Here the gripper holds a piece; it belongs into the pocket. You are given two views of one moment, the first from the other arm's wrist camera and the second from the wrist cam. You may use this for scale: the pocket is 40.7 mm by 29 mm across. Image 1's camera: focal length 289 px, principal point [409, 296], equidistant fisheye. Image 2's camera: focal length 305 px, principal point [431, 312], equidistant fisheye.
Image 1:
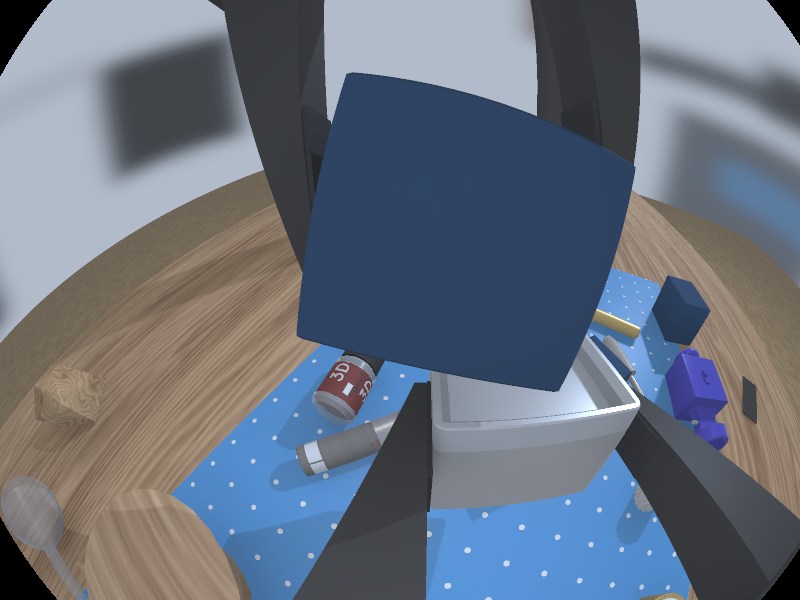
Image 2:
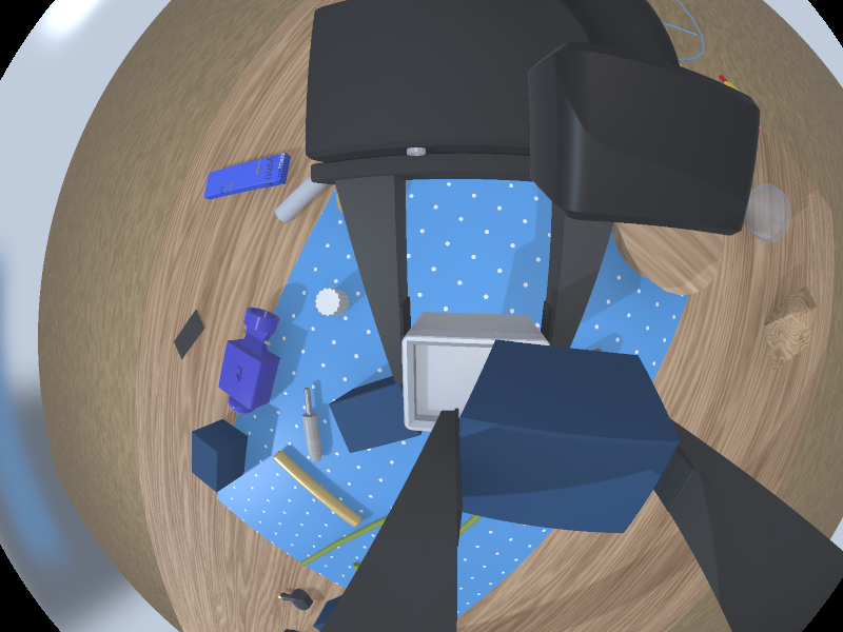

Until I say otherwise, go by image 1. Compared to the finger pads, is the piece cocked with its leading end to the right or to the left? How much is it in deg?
Left, 18 degrees

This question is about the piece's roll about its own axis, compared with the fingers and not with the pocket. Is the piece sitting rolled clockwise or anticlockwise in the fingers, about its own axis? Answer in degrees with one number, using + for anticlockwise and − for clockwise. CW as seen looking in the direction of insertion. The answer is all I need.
1

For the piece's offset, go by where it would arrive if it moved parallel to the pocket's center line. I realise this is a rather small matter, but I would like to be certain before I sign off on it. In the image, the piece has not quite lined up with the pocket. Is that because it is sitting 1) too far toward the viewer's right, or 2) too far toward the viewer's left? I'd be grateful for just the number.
2

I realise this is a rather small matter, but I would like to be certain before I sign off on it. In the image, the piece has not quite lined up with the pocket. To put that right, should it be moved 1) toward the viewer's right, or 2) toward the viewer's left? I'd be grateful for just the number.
1

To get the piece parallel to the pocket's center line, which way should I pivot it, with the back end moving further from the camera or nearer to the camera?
Nearer

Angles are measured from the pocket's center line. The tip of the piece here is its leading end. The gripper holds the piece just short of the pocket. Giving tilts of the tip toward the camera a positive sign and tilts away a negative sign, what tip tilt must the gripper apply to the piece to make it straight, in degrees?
-10°

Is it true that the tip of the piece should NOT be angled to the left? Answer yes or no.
yes

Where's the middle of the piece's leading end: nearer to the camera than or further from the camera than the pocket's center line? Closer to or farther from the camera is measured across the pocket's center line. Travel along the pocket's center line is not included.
Nearer
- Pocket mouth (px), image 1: [531, 367]
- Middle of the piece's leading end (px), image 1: [432, 331]
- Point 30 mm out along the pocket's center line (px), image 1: [555, 241]
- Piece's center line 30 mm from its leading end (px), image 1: [477, 165]
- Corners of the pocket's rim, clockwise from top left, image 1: [443, 336], [577, 334], [627, 398], [451, 415]
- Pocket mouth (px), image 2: [474, 390]
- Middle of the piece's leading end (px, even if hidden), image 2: [560, 391]
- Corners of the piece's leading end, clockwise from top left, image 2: [497, 340], [635, 355], [610, 434], [490, 419]
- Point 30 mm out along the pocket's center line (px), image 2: [473, 445]
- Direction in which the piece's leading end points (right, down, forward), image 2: [0.36, -0.30, 0.88]
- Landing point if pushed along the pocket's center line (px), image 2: [548, 372]
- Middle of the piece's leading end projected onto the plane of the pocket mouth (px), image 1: [430, 389]
